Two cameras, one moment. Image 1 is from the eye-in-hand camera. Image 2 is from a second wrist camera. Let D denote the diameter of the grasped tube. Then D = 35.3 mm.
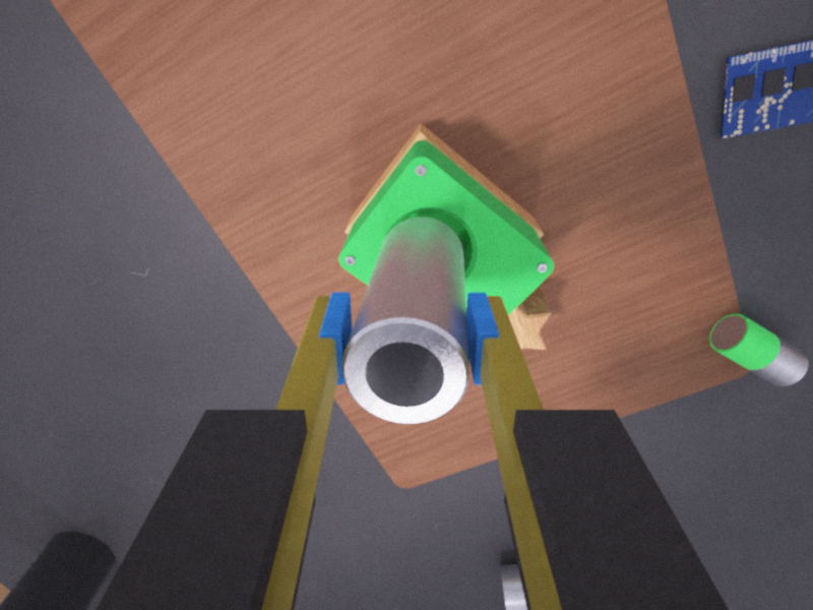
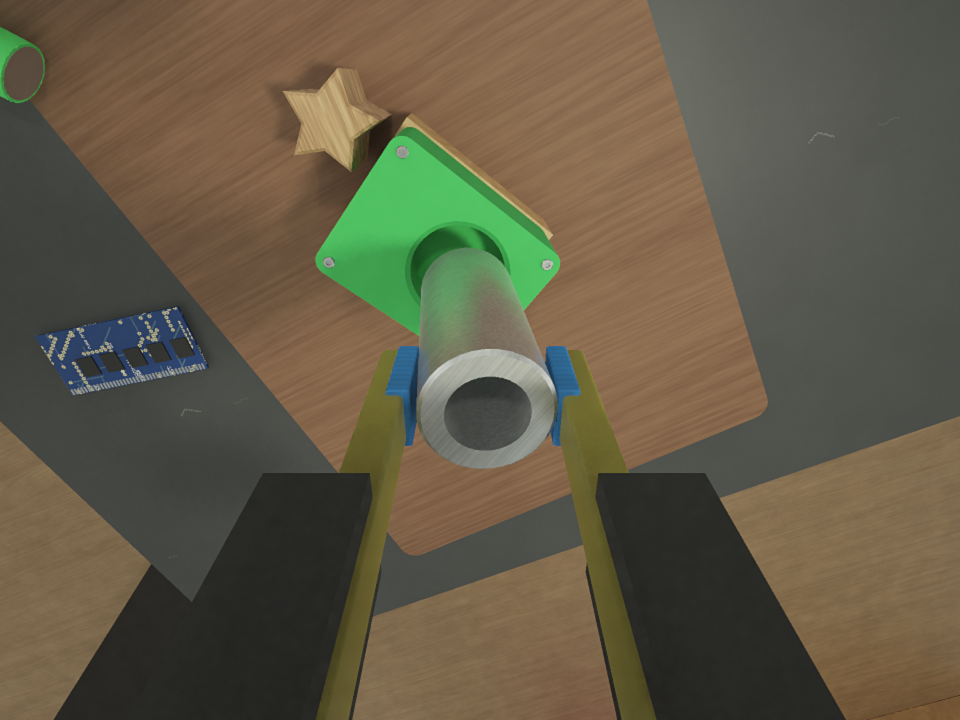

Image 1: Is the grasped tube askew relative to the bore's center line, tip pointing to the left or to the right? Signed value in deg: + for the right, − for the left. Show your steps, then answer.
Tip at (421, 256)
50 mm back along its center line: (413, 312)
If it were straight, that would be at (420, 312)
The difference has a component of 6.3 px to the left
At about 2.97 px/mm, that's 6.3 / 2.97 = 2.1 mm
Its back end leans asin(2.1 / 50) = 2° that way, so its tip points to the right
Answer: 2

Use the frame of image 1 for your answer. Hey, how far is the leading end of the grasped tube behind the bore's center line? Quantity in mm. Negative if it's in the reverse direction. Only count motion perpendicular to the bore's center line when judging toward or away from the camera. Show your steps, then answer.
Image 1: tip at (421, 256), bore at (429, 253)
Image 2: tip at (466, 292), bore at (457, 274)
Let g be the gap along the axis, d the offset away from image 1's camera, and s the offset to the right in image 1
s ≈ -3.3 mm
In image 1 it looks 1.4 mm out along the axis: 0.37 g + 0.93 d + 0.02 s = 1.4
In image 2 it looks 7.0 mm out along the axis: 0.32 g - 0.95 d + 0.01 s = 7.0
Solving: g = 12.2 mm, d = -3.3 mm
Answer: -3.3
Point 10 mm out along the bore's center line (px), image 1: (429, 262)
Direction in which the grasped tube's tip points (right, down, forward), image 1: [0.08, -0.46, 0.88]
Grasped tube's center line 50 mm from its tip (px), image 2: (476, 349)
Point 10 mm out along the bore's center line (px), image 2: (458, 282)
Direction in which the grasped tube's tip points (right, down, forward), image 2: [-0.08, -0.46, 0.88]
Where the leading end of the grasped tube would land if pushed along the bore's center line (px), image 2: (466, 281)
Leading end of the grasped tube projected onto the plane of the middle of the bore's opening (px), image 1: (422, 246)
